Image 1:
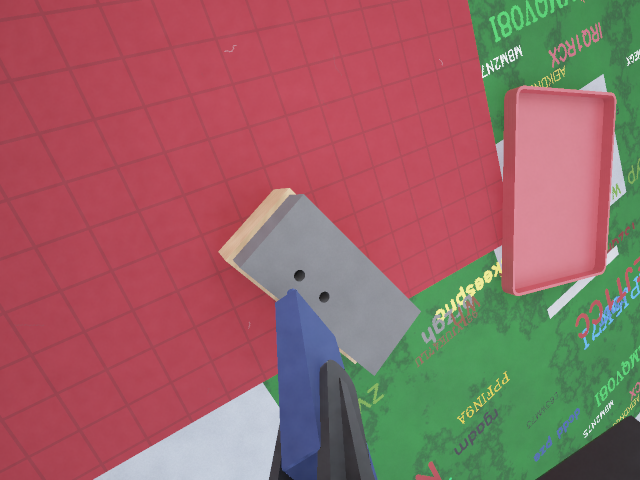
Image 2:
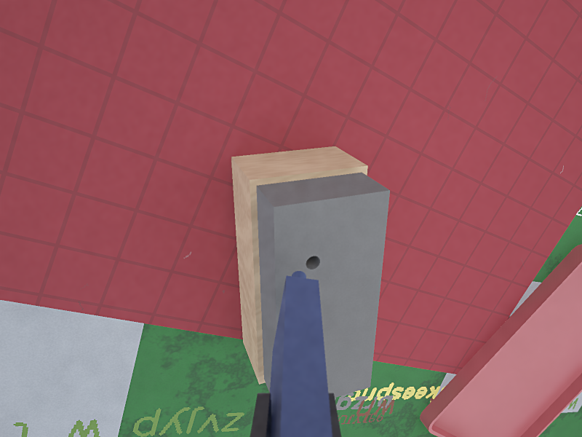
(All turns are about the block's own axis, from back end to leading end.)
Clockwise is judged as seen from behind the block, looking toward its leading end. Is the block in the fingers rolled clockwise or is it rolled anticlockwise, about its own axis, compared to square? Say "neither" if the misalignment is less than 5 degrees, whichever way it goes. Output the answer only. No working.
Clockwise
